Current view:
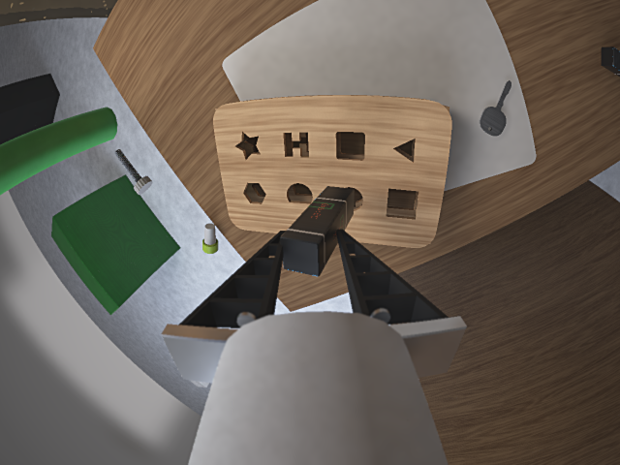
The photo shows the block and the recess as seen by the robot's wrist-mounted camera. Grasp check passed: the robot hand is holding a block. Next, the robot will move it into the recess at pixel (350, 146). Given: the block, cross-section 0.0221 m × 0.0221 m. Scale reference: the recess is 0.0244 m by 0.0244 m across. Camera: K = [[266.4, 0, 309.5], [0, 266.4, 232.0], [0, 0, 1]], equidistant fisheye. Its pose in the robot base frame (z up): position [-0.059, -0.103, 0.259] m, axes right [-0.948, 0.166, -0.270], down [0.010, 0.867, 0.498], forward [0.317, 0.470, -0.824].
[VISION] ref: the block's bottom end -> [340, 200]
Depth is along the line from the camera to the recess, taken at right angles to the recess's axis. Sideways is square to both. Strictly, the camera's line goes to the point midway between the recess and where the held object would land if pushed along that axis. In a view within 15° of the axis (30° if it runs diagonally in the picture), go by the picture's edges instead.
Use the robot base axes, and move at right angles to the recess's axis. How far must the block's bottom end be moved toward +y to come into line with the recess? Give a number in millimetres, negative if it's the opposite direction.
-35.8
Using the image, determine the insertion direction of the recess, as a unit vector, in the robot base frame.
[0.00, 0.00, -1.00]
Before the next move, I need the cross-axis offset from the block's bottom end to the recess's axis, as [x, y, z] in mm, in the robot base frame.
[-7.8, -35.8, 0.0]
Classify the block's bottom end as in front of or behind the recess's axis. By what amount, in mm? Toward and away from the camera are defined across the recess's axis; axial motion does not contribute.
behind, 34.4 mm
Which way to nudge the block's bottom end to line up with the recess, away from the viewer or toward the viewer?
toward
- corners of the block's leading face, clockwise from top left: [327, 186], [353, 189], [353, 213], [327, 210]
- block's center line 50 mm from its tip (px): [318, 230]
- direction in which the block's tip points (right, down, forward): [0.37, -0.48, 0.80]
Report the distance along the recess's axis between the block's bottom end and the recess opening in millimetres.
Hard to tell from nearly end-on: roughly 17 to 41 mm. A look from the side would help.
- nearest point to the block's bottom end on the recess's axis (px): [344, 154]
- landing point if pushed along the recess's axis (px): [346, 186]
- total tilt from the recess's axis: 6°
